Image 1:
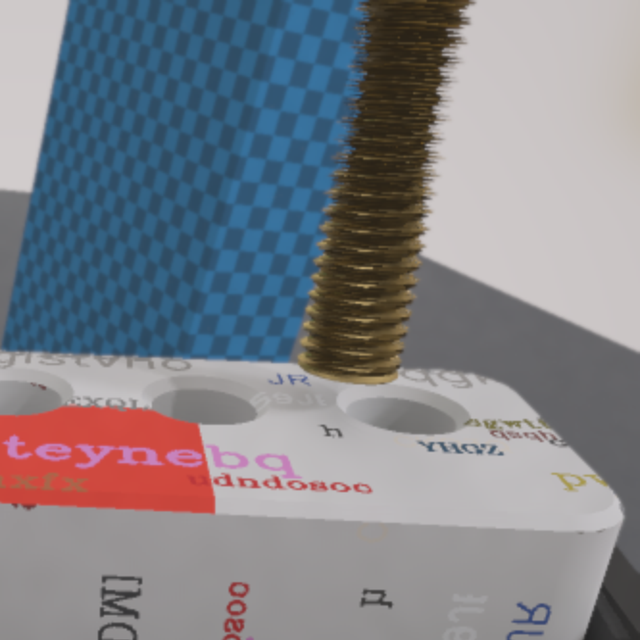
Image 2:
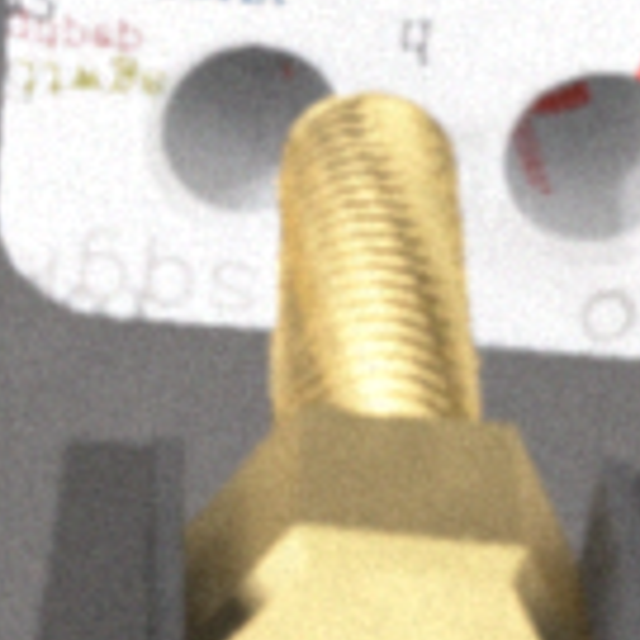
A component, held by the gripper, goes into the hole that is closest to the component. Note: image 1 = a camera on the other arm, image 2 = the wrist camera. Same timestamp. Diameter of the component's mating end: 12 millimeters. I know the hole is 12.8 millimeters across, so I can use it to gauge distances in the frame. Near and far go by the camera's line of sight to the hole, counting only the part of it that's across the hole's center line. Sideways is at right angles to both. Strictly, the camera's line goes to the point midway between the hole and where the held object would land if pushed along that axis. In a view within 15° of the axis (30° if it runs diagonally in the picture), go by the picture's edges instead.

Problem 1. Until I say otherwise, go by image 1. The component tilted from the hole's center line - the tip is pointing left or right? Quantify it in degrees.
0°

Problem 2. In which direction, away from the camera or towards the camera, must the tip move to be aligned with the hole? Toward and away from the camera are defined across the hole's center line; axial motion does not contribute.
away

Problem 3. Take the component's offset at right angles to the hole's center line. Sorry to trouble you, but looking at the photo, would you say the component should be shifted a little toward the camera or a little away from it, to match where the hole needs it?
away

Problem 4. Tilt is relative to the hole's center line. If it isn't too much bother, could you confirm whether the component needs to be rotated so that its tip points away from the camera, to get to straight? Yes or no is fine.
Yes

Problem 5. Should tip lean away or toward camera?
away
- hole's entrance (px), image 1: (402, 407)
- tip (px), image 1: (346, 371)
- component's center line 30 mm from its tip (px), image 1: (396, 103)
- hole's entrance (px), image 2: (253, 138)
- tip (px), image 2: (368, 165)
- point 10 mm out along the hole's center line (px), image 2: (256, 197)
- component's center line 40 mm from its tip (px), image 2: (379, 524)
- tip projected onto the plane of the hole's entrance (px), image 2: (363, 139)
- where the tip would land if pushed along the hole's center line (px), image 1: (340, 406)
